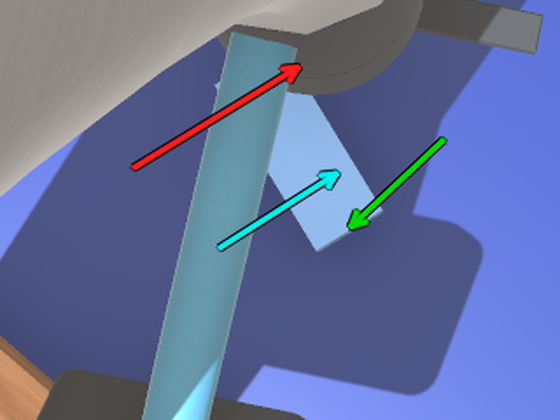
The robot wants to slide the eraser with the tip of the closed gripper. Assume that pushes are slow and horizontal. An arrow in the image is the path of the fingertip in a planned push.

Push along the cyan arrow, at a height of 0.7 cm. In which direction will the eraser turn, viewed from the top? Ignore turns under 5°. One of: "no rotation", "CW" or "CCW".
CCW
